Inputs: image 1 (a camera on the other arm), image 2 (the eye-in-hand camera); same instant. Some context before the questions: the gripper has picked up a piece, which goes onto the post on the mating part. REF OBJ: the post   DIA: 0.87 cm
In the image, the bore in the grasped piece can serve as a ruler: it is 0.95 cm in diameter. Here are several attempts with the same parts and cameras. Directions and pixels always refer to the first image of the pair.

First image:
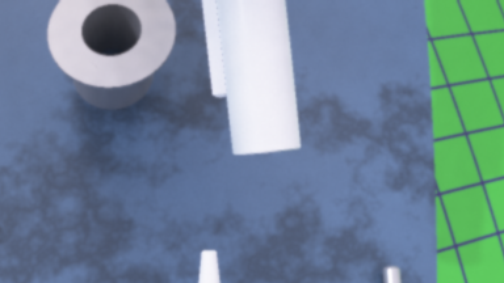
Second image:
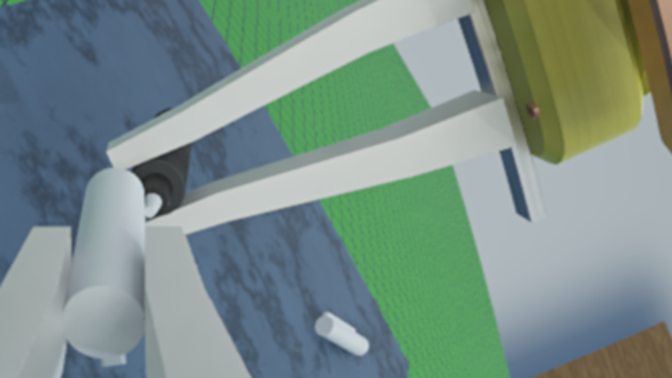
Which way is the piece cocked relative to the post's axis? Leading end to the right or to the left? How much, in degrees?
Right, 6 degrees
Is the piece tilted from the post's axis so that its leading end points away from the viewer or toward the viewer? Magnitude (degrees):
Away, 3 degrees
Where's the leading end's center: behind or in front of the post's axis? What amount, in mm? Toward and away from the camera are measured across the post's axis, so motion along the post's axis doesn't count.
Behind, 1.9 mm
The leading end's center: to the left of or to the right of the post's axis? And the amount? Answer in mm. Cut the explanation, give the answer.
Right, 10.5 mm
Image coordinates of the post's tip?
x=209, y=251

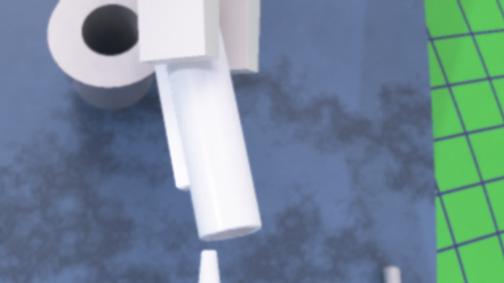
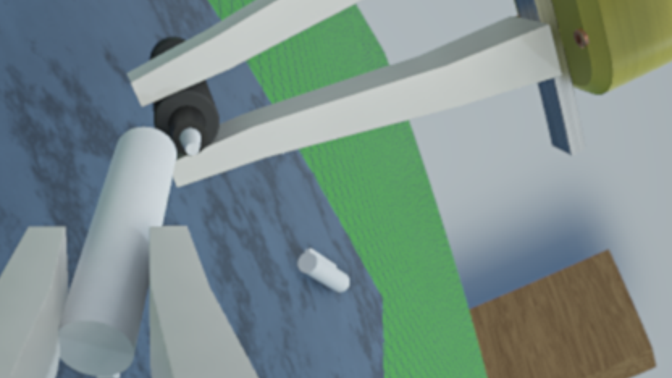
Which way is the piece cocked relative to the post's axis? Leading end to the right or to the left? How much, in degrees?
Right, 11 degrees
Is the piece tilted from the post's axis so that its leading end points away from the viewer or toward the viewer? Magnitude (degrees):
Toward, 15 degrees
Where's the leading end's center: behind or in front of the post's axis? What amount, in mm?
Behind, 8.6 mm
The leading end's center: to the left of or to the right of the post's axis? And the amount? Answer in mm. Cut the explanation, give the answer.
Right, 4.1 mm
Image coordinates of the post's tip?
x=209, y=251

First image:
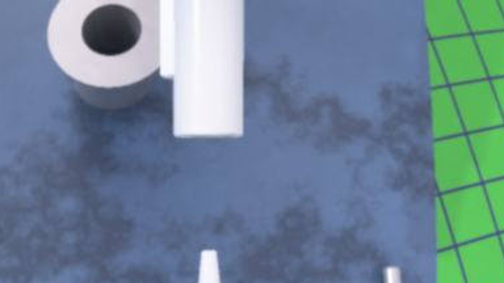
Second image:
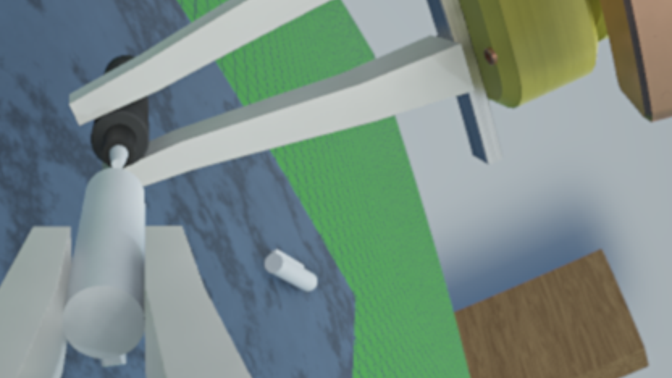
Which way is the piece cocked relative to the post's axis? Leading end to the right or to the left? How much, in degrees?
0 degrees
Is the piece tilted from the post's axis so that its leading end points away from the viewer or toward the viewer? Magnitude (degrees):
0 degrees
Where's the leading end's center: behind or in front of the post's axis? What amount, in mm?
0.0 mm
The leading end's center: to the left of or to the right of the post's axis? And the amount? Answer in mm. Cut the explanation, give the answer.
0.0 mm
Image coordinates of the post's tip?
x=209, y=251
